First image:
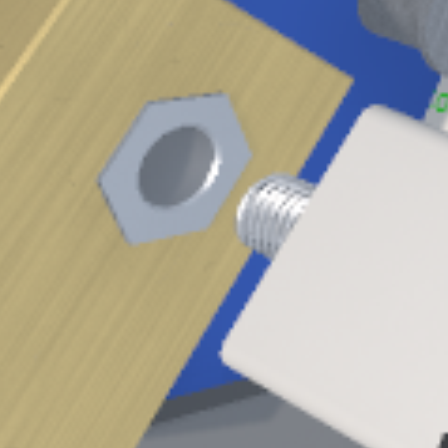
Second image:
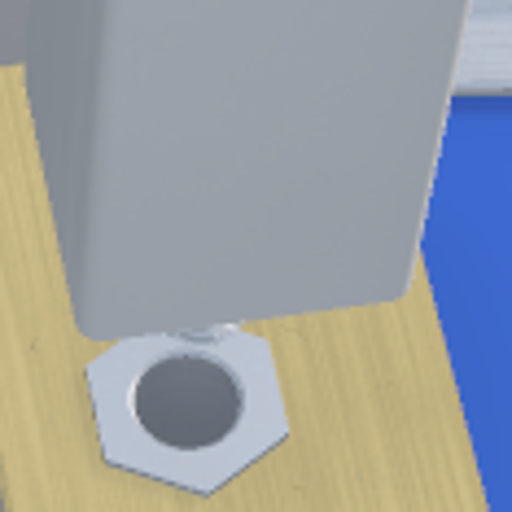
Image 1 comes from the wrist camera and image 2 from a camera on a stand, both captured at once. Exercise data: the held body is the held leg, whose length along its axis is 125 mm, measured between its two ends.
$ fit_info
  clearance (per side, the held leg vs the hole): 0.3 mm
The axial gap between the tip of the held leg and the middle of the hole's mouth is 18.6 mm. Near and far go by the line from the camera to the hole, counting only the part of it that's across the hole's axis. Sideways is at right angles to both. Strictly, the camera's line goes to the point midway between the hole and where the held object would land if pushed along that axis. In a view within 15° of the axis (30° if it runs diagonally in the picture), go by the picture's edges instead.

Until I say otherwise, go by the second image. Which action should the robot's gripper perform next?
It's lined up and straight, so push it straight in.

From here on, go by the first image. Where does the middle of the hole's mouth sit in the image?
(180, 167)

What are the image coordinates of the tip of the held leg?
(268, 209)

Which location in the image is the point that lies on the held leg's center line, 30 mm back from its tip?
(431, 290)

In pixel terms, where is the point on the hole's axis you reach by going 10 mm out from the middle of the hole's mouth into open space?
(227, 189)

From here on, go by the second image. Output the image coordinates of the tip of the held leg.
(198, 303)

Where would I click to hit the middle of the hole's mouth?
(187, 398)

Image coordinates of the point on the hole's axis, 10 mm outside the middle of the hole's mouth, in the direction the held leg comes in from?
(192, 349)

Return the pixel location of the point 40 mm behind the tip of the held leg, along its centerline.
(230, 62)

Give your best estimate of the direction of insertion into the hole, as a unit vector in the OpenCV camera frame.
[0.02, 0.45, 0.89]

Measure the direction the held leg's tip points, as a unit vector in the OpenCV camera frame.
[0.01, 0.47, 0.88]

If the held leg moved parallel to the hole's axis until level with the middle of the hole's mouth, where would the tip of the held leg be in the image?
(188, 397)

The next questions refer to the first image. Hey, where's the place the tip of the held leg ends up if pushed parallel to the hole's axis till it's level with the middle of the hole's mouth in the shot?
(178, 168)
